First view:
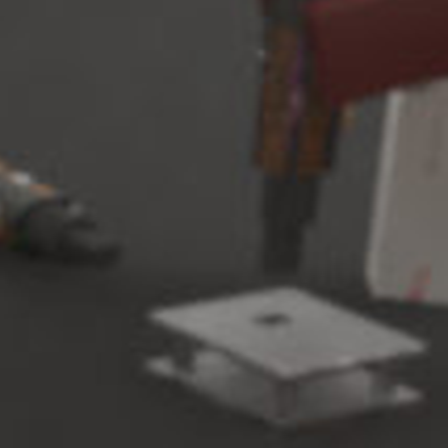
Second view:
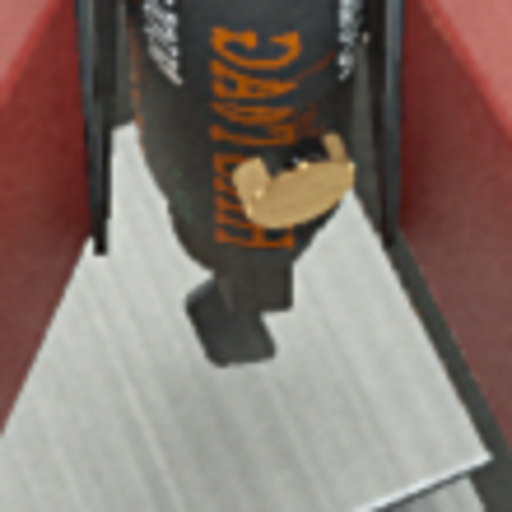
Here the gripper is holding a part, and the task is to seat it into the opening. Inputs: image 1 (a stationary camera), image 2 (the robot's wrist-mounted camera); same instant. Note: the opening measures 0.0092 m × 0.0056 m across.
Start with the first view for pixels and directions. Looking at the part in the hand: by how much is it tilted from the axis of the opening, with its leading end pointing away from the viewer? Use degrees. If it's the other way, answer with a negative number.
0
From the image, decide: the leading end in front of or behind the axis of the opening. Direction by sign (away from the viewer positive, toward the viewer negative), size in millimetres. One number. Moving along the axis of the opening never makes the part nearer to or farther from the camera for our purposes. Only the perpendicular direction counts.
2.0
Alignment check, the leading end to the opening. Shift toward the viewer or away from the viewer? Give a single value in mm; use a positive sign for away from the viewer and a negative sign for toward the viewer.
-2.0
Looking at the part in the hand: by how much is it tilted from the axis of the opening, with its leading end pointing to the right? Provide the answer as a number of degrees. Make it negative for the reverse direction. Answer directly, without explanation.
0
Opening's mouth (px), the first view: (272, 320)
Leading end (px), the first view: (281, 269)
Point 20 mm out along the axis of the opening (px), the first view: (284, 225)
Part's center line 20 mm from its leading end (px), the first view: (292, 174)
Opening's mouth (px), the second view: (227, 320)
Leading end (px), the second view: (246, 275)
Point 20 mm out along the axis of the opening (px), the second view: (222, 201)
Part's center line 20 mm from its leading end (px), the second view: (243, 146)
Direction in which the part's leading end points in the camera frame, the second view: [-0.01, 0.59, 0.81]
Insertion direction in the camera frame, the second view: [-0.01, 0.59, 0.81]
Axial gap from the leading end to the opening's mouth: 10.2 mm
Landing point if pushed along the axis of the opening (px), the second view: (247, 333)
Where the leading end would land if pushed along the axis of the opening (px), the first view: (275, 317)
